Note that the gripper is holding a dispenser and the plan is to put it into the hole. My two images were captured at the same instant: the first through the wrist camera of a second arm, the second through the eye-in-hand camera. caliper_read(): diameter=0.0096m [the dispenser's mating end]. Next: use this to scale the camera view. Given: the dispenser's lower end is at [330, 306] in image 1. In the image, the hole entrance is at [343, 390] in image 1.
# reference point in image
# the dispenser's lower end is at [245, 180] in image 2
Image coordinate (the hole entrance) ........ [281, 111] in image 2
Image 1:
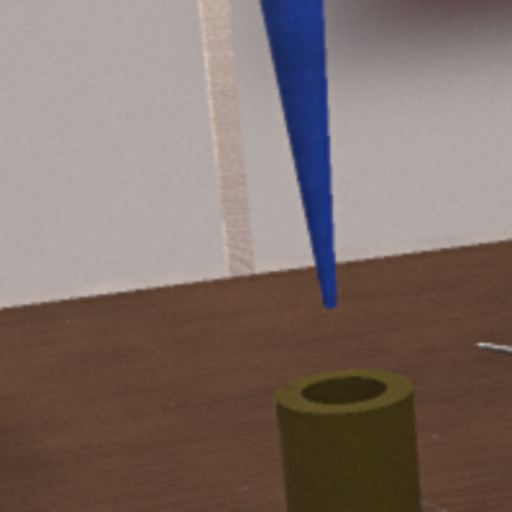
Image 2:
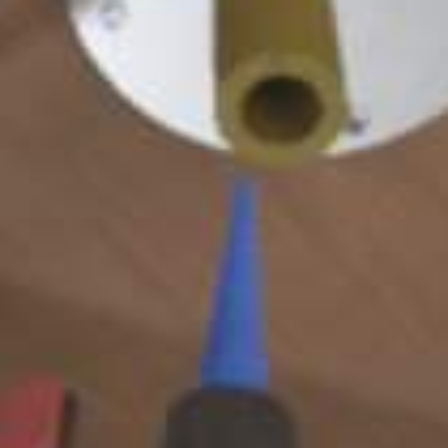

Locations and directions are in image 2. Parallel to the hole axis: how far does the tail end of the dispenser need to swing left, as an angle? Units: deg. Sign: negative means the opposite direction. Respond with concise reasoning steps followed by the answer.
Tip at [245, 180]
30 mm back along its center line: [237, 315]
If it were straight, that would be at [251, 317]
The difference has a component of 13.9 px left
At about 7.62 px/mm, that's 13.9 / 7.62 = 1.8 mm
Its tail end leans asin(1.8 / 30) = 3° that way, so its tip points right
=> -3

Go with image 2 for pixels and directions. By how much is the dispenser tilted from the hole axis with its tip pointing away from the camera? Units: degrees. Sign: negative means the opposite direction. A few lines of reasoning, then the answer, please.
If it were straight, the dispenser would be seen about 37° from end-on
It's seen about 36° from end-on
Its tail end leans 37 - 36 = 1° closer to the camera, so its tip points farther from the camera
=> 1

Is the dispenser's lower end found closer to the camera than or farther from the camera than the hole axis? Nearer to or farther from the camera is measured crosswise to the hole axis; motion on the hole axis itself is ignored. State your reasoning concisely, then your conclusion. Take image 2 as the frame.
Image 2: tip at [245, 180], hole at [281, 111]
Image 1: tip at [330, 306], hole at [343, 390]
Let g be the gap along the axis, d the offset away from image 2's camera, and s the offset to the right in image 2
s ≈ -6.1 mm
In image 2 it looks 9.8 mm out along the axis: 0.56 g + 0.83 d + 0.02 s = 9.8
In image 1 it looks 12.4 mm out along the axis: 0.95 g - 0.13 d + 0.28 s = 12.4
Solving: g = 15.1 mm, d = 1.8 mm
=> farther
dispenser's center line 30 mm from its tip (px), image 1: [304, 102]
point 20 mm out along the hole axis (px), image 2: [287, 188]
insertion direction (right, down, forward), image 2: [0.00, -0.62, 0.79]
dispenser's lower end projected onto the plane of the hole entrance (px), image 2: [242, 122]
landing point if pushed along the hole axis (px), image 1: [338, 403]
